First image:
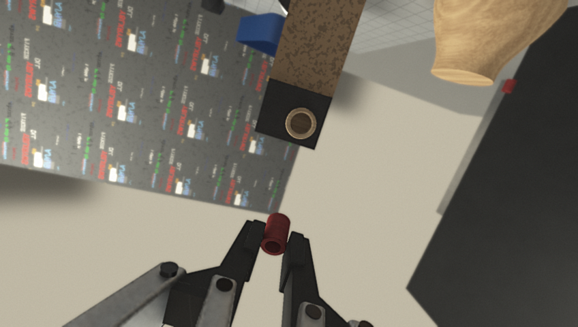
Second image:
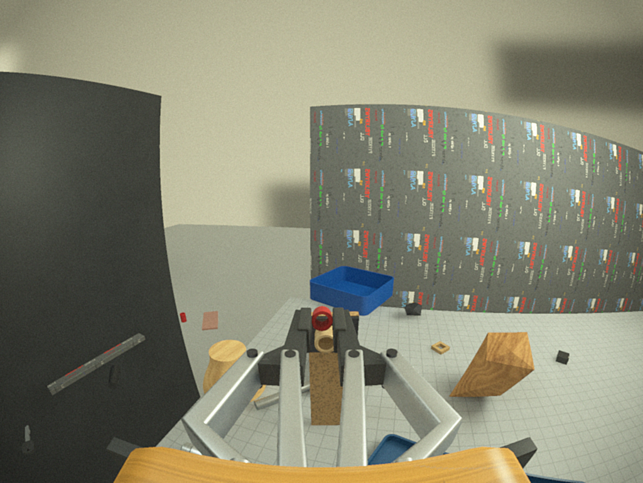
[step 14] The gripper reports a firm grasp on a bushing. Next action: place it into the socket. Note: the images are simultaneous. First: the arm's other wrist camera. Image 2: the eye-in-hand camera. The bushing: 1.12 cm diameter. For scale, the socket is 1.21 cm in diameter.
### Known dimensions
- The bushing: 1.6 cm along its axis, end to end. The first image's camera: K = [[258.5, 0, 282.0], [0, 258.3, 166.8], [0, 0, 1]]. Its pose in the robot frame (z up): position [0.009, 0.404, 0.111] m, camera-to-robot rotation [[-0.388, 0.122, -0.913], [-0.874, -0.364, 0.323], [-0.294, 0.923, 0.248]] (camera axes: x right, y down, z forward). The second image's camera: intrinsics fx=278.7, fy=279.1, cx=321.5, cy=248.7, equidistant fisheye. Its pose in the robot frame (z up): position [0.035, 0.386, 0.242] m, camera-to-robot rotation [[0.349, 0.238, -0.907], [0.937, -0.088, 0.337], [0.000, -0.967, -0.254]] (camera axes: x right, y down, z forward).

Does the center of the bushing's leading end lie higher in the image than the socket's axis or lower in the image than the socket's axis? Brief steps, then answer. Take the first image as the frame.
Leading end at x=278, y=221, socket at x=301, y=123
Gap along the axis ≈ 35.6 mm
Pushed straight in, it lands at x=283, y=195
Its miss has a component of 72.1 px down in the image
Scale that way ≈ 1.67 px/mm
Offset = 72.1 / 1.67 = 43.2 mm
Answer: lower
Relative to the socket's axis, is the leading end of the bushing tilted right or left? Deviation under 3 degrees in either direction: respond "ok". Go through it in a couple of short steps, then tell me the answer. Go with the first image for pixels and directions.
Leading end at x=278, y=221
10 mm back along its center line: x=275, y=237
If it were straight, that would be at x=277, y=231
The difference has a component of 2.1 px left
At about 2.27 px/mm, that's 2.1 / 2.27 = 0.9 mm
Its rear end leans asin(0.9 / 10) = 5° that way, so its leading end points right
Answer: right
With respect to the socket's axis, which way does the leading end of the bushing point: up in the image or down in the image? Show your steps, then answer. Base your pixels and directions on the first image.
Leading end at x=278, y=221
10 mm back along its center line: x=275, y=237
If it were straight, that would be at x=277, y=231
The difference has a component of 5.9 px down in the image
At about 2.07 px/mm, that's 5.9 / 2.07 = 2.9 mm
Its rear end leans asin(2.9 / 10) = 17° that way, so its leading end points up in the image
Answer: up
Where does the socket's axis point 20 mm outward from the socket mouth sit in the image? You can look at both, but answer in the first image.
x=301, y=126
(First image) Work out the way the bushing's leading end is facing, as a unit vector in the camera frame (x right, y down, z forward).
[0.15, -0.51, 0.85]
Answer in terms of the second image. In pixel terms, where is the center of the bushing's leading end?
x=321, y=315
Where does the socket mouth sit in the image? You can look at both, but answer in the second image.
x=326, y=344
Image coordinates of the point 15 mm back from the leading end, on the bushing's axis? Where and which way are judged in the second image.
x=322, y=320
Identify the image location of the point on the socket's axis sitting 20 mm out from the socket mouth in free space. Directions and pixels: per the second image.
x=326, y=360
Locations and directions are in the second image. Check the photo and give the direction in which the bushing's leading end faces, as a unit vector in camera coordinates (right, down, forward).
[0.00, 0.05, 1.00]
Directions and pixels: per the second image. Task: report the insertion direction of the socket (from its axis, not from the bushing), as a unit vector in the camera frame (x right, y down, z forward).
[0.00, -0.25, 0.97]
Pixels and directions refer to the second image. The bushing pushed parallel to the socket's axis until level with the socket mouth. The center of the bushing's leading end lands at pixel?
x=321, y=291
